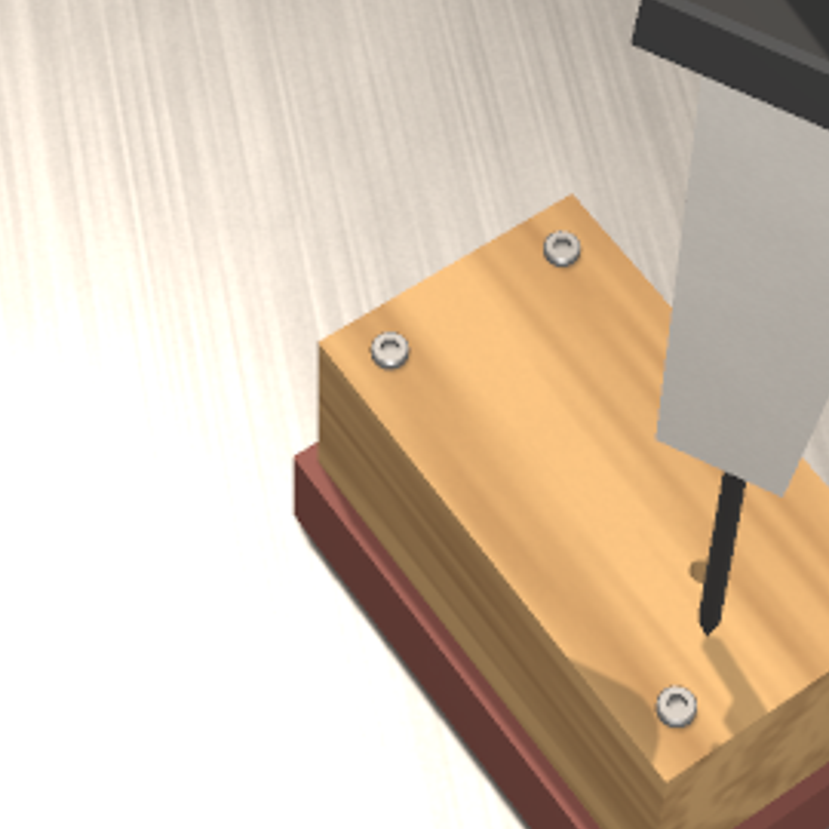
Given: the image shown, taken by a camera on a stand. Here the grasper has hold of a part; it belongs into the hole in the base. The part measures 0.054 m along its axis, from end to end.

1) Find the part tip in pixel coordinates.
(706, 634)
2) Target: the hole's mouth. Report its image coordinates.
(702, 571)
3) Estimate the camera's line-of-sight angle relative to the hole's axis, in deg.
29
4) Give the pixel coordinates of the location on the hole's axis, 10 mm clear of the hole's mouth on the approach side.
(711, 522)
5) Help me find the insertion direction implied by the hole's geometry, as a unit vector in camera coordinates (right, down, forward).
[-0.05, 0.66, 0.75]
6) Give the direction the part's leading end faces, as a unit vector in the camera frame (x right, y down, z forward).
[-0.04, 0.66, 0.75]
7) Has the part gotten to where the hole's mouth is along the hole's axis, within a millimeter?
yes
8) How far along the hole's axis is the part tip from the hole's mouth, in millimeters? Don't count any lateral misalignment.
0 mm
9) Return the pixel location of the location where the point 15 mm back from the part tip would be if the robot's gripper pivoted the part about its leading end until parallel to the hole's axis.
(720, 561)
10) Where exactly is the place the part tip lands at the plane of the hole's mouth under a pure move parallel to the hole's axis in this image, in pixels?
(706, 635)
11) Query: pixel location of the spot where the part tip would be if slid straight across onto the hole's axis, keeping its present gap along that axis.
(702, 570)
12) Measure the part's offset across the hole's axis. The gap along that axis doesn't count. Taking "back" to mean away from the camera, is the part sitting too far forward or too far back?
too far forward
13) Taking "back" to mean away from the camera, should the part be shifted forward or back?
back
